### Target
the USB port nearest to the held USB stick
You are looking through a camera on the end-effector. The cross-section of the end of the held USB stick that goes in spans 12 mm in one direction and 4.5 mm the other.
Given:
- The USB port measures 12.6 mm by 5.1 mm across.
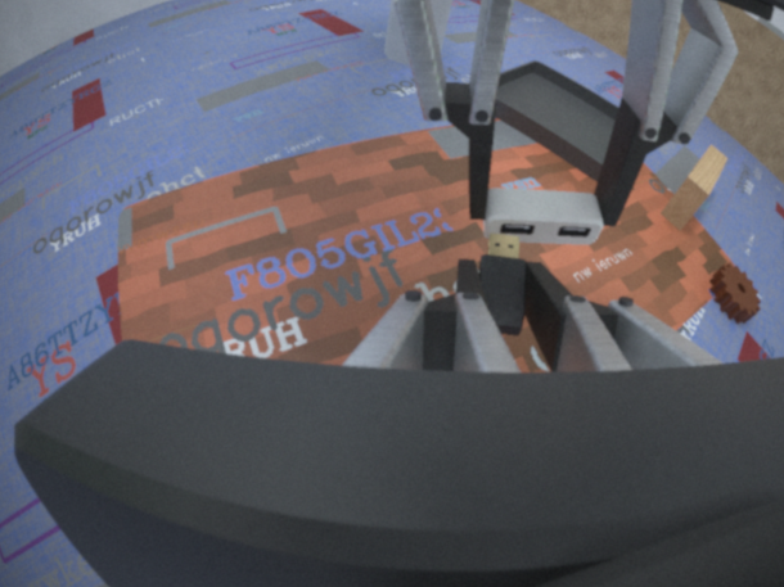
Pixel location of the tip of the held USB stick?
x=503, y=237
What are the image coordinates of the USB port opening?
x=517, y=229
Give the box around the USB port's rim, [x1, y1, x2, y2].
[501, 224, 533, 233]
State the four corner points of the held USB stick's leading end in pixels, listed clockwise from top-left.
x=489, y=232, x=519, y=236, x=517, y=242, x=488, y=239
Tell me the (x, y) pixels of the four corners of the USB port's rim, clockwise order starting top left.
x=503, y=224, x=533, y=226, x=531, y=233, x=501, y=232
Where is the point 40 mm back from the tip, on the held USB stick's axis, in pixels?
x=498, y=327
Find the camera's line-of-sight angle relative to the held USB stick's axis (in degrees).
51.5°
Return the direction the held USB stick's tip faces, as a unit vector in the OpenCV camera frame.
[0.14, -0.83, 0.54]
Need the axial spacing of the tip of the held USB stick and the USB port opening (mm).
3.8 mm
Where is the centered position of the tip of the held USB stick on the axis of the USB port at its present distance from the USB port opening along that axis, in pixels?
x=518, y=236
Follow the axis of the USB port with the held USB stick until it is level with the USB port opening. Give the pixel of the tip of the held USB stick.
x=503, y=230
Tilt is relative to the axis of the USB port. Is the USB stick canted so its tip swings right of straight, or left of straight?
Right
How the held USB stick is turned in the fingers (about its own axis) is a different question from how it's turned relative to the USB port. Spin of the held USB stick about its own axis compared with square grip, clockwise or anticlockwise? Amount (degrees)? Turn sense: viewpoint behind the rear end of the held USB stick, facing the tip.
Clockwise, 0.1°
